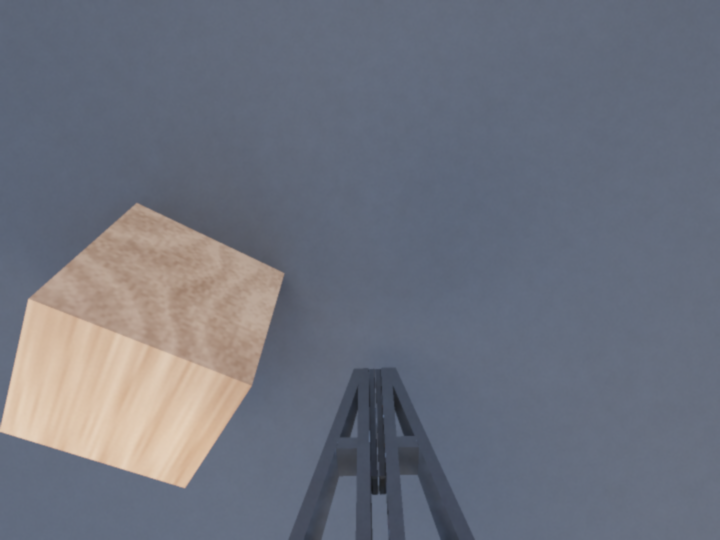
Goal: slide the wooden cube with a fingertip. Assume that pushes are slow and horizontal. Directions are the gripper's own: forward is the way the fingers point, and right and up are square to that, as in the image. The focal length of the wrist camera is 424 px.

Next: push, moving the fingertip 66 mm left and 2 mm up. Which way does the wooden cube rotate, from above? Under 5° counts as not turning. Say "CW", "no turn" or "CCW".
CW

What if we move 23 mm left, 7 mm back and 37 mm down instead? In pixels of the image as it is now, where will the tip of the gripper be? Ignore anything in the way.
[310, 469]

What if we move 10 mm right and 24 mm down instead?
[406, 424]
